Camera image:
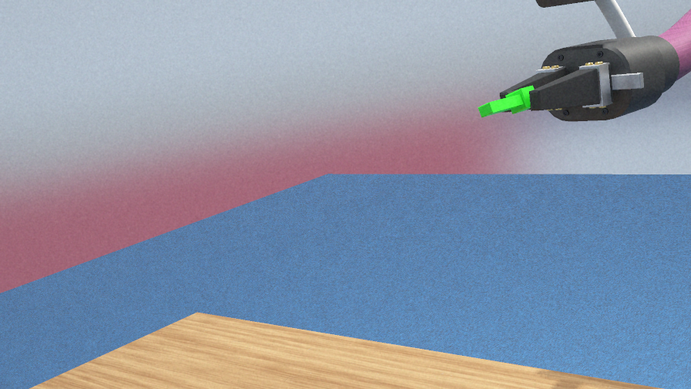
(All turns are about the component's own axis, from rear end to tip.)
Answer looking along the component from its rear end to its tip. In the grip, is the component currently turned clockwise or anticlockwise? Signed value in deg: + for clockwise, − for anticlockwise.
18

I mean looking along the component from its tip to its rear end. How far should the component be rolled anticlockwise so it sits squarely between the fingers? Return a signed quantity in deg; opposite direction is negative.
-18

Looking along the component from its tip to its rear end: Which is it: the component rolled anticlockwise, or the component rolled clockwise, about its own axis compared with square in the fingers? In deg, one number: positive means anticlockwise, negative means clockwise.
18

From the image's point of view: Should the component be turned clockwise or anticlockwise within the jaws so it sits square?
Clockwise
